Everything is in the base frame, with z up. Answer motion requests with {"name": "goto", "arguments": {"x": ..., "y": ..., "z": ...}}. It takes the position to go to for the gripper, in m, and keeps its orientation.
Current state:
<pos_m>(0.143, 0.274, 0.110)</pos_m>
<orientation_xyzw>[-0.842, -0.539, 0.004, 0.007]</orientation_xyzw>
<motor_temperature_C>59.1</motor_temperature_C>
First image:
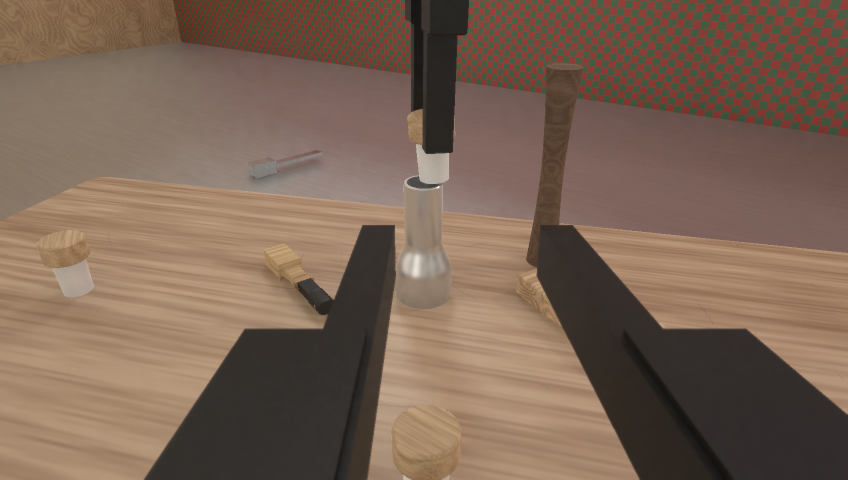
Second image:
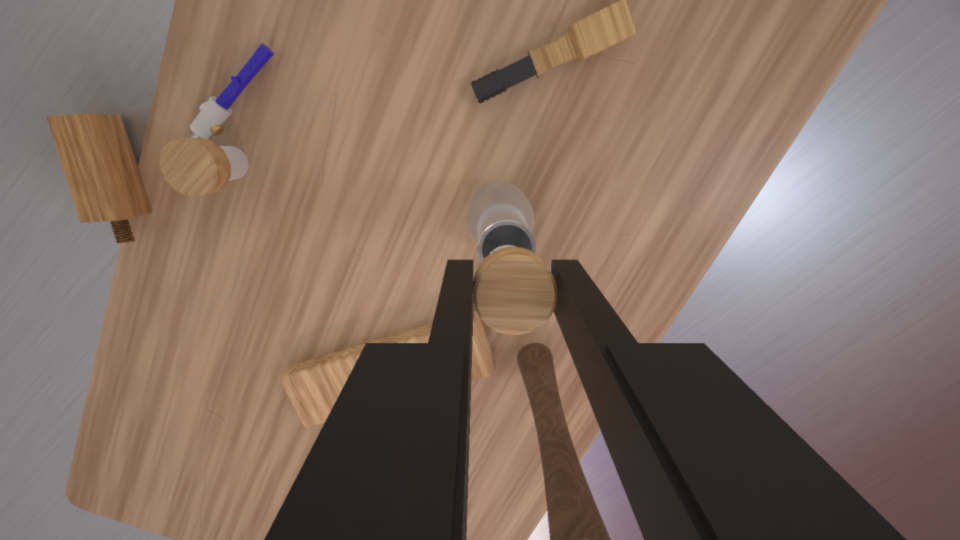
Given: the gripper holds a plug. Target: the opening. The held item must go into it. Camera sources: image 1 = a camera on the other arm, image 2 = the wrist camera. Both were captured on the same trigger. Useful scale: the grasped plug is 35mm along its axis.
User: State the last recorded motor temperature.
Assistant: 59.1 C
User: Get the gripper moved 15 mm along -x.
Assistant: {"name": "goto", "arguments": {"x": 0.128, "y": 0.274, "z": 0.110}}
